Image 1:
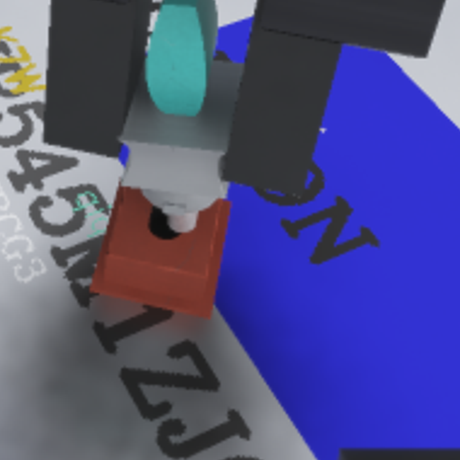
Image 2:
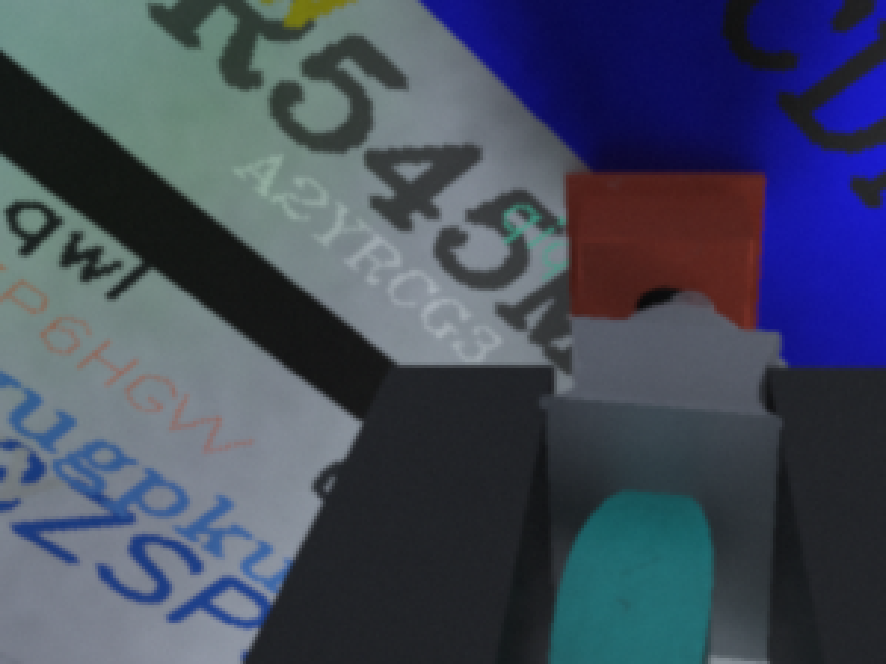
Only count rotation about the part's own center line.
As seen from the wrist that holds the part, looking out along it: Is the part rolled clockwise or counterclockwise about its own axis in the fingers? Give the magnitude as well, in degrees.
0 degrees
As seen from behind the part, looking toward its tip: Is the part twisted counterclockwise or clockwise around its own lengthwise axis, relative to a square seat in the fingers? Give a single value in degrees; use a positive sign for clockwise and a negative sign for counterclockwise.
0
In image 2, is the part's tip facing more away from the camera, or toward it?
away
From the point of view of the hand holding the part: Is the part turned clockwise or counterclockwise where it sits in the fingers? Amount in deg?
0 degrees
